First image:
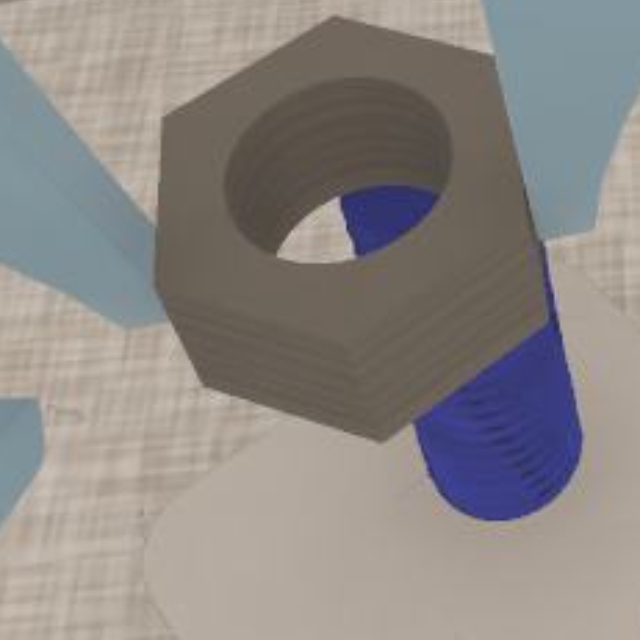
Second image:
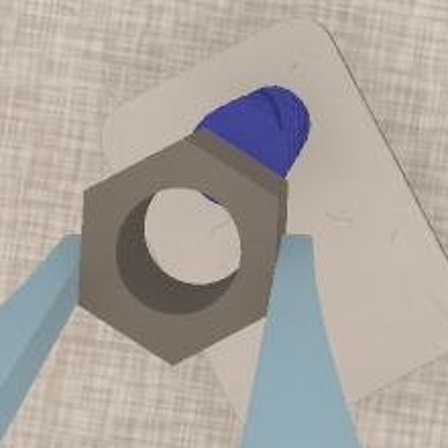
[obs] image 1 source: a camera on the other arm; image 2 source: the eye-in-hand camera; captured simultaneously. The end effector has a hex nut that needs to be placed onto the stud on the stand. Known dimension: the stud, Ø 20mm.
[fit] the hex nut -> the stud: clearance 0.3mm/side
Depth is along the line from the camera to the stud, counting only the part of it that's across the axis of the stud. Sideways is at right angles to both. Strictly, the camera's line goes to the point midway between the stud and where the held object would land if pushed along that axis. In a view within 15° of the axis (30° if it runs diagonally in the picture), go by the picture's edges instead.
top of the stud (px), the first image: (430, 163)
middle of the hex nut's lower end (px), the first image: (374, 272)
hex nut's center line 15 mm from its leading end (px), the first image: (343, 179)
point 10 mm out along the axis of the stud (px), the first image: (414, 102)
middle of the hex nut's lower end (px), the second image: (199, 227)
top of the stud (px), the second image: (236, 157)
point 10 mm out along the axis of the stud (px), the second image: (227, 165)
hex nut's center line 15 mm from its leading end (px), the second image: (181, 248)
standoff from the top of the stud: 1.5 mm
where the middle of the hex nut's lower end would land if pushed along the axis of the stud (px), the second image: (201, 225)
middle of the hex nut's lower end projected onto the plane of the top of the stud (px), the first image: (377, 280)

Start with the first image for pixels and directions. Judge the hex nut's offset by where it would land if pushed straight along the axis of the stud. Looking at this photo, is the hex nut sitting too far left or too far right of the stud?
It's sitting too far left.

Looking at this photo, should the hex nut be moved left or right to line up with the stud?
It should be moved right.

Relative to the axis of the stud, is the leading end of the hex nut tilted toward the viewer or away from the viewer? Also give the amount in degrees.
toward, 0.3°

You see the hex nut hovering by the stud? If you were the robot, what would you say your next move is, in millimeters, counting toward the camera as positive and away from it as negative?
-11.8 mm

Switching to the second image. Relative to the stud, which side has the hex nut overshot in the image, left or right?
Left

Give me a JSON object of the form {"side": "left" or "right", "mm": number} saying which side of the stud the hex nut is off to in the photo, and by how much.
{"side": "left", "mm": 6.5}

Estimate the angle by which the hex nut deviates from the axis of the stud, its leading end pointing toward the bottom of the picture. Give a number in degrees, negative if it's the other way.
0.3
